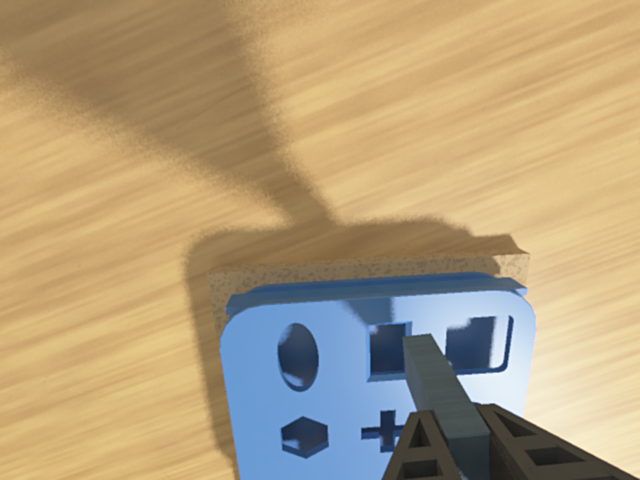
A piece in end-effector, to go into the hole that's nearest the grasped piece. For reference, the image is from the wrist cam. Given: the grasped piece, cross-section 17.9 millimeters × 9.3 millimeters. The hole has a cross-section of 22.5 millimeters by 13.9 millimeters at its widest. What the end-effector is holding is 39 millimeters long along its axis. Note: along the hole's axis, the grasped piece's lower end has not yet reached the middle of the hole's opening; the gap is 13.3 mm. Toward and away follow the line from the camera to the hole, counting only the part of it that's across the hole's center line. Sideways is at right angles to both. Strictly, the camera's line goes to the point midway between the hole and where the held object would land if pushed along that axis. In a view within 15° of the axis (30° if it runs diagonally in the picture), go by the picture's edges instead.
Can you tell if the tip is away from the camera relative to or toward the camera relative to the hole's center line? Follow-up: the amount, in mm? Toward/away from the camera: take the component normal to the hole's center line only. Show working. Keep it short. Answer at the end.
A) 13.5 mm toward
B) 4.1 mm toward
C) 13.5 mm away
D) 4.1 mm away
Tip at [418, 357], hole at [388, 352]
Gap along the axis ≈ 13.3 mm
Pushed straight in, it lands at [406, 335]
Its miss has a component of 9.3 px toward the camera
Scale that way ≈ 2.26 px/mm
Offset = 9.3 / 2.26 = 4.1 mm
Answer: B
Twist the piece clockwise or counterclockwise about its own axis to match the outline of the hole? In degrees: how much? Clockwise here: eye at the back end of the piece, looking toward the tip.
5° clockwise
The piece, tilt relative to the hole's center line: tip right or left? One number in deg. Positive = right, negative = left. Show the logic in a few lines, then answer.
Tip at [418, 357]
30 mm back along its center line: [452, 432]
If it were straight, that would be at [458, 434]
The difference has a component of 4.2 px left
At about 4.09 px/mm, that's 4.2 / 4.09 = 1.0 mm
Its back end leans asin(1.0 / 30) = 2° that way, so its tip points right
Answer: 2
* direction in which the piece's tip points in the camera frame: [0.01, -0.27, 0.96]
